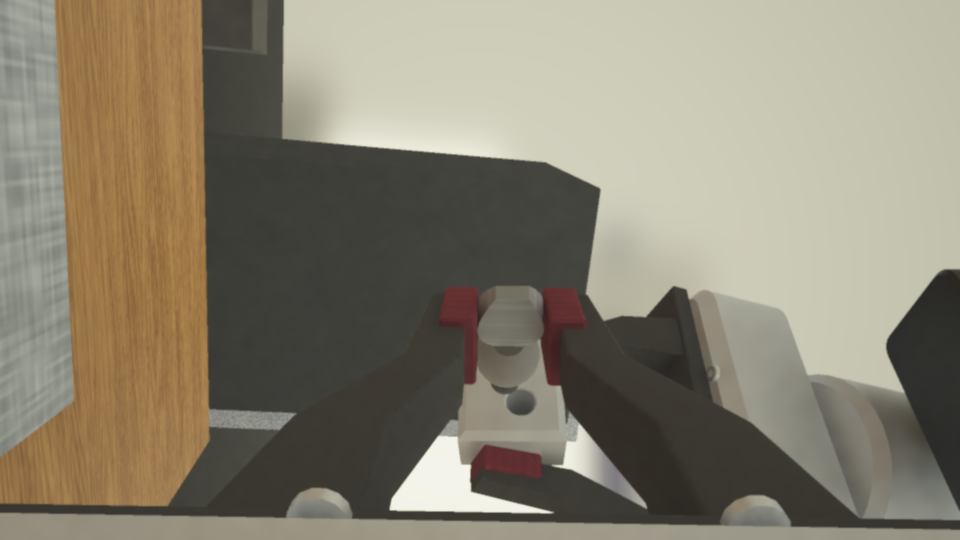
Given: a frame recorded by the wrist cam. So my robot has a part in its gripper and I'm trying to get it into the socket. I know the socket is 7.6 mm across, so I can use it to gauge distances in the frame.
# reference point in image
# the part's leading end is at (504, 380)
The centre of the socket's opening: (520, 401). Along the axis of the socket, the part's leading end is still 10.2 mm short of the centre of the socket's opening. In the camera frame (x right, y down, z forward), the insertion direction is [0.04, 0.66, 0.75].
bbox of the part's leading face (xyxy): [490, 366, 519, 394]
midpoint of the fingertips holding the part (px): (509, 317)
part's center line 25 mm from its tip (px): (507, 347)
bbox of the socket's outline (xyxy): [505, 388, 535, 414]
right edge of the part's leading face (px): (519, 380)
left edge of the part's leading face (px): (490, 380)
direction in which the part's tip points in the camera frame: [0.01, 0.43, 0.90]
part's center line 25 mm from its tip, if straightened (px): (503, 319)
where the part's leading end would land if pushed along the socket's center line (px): (505, 401)
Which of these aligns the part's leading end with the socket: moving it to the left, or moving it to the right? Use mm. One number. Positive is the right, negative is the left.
3.9
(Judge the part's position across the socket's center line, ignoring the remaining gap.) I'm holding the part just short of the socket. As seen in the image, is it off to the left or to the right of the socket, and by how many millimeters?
To the left, 3.9 mm
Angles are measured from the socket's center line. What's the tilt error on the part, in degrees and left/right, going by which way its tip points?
2° left
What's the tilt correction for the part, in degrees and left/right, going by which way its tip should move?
2° right
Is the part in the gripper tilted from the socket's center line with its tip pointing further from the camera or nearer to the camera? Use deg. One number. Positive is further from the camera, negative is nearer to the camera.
15
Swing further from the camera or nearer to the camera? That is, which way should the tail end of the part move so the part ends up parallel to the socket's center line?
further
